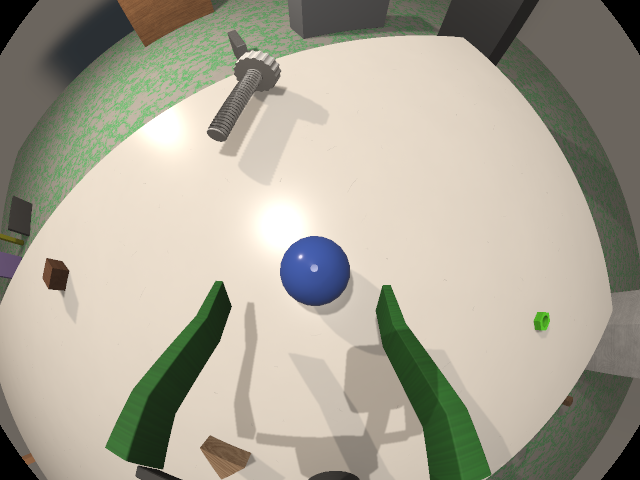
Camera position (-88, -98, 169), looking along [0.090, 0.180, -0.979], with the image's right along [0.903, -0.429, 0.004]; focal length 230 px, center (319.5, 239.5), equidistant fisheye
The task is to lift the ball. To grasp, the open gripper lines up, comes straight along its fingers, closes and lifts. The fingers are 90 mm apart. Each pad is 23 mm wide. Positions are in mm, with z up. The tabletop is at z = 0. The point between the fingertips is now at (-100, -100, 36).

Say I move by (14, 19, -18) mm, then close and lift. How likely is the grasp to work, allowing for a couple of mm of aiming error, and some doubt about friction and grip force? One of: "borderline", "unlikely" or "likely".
likely

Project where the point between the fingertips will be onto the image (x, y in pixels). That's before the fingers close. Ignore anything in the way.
(310, 262)

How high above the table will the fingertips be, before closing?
18 mm

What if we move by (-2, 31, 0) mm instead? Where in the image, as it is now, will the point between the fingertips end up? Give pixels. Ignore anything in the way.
(276, 251)

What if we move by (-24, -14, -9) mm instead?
(277, 333)

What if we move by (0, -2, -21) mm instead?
(305, 299)

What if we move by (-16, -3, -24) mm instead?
(285, 310)

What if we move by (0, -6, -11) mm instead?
(307, 307)

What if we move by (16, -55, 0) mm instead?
(366, 368)

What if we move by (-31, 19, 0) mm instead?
(241, 290)
